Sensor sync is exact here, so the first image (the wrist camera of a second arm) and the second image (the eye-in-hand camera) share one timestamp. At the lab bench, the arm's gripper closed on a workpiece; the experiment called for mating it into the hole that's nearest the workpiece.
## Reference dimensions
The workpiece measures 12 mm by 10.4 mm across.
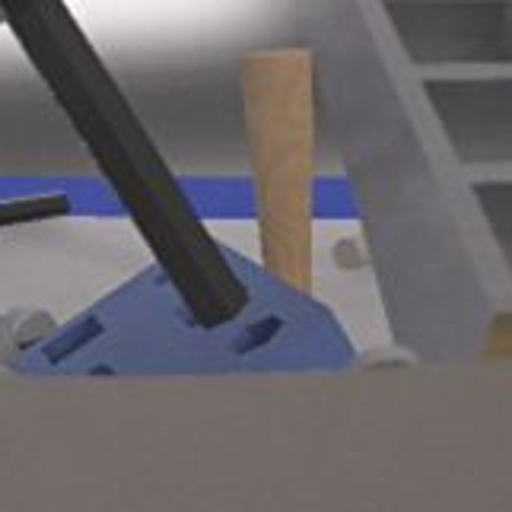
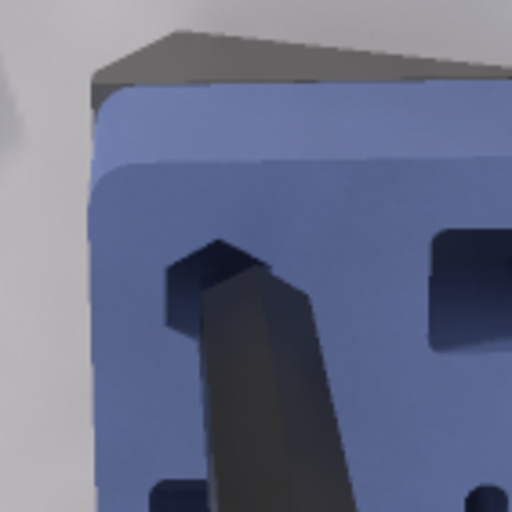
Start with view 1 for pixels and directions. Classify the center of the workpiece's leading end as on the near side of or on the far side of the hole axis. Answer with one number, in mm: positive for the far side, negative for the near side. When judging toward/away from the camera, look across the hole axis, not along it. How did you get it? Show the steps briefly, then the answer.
View 1: tip at [224, 312], hole at [256, 334]
View 2: tip at [253, 320], hole at [219, 296]
Let g be the gap along the axis, d the offset away from view 1's camera, and s the offset to the right in view 1
s ≈ -2.9 mm
In view 1 it looks 6.9 mm out along the axis: 0.91 g + 0.42 d = 6.9
In view 2 it looks 2.6 mm out along the axis: 0.38 g + 0.9 d - 0.21 s = 2.6
Solving: g = 8.1 mm, d = -1.2 mm
So: -1.2
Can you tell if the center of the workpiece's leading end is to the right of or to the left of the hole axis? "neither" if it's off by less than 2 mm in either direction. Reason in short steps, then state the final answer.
Tip at [224, 312], hole at [256, 334]
Gap along the axis ≈ 8.1 mm
Pushed straight in, it lands at [244, 344]
Its miss has a component of 14.9 px left
Scale that way ≈ 5.22 px/mm
Offset = 14.9 / 5.22 = 2.9 mm
So: left
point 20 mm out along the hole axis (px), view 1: [205, 253]
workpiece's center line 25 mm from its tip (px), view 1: [157, 207]
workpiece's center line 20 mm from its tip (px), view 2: [266, 411]
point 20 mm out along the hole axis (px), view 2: [227, 380]
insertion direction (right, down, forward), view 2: [-0.01, -0.31, 0.95]
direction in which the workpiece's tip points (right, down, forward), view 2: [-0.01, -0.31, 0.95]
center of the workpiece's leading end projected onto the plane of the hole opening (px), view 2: [248, 288]
